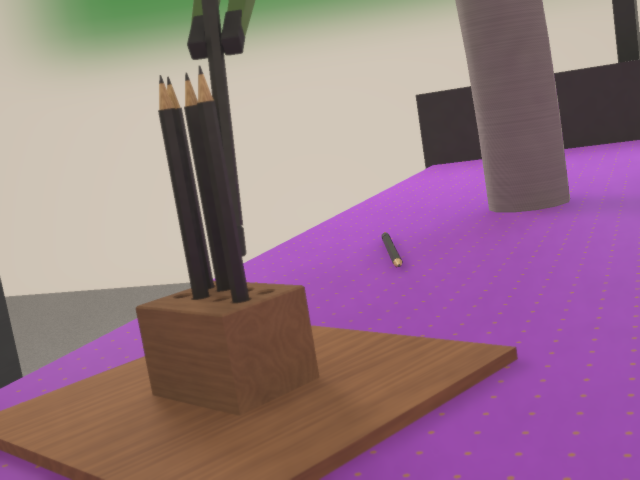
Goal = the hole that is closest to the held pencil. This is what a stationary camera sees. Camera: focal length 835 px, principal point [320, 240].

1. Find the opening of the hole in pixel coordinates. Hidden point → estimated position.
[244, 290]
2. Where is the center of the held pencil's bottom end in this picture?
[238, 256]
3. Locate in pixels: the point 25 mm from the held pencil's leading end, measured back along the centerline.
[231, 198]
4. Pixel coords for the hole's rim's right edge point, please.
[253, 288]
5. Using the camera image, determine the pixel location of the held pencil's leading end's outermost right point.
[244, 256]
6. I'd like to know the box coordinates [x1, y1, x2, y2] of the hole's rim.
[235, 288, 253, 292]
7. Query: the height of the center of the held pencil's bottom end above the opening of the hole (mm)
14.6
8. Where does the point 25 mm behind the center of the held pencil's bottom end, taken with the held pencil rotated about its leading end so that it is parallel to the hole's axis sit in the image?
[228, 198]
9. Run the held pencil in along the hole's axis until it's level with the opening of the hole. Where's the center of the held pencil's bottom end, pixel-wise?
[244, 290]
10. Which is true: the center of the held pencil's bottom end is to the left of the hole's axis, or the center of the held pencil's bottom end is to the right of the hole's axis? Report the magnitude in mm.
0.0 mm
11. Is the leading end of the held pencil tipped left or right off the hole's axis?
left
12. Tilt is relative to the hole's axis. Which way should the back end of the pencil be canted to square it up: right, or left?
It should be canted left.
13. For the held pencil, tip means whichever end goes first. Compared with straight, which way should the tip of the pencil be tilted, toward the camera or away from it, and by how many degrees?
Away from the camera, 7°
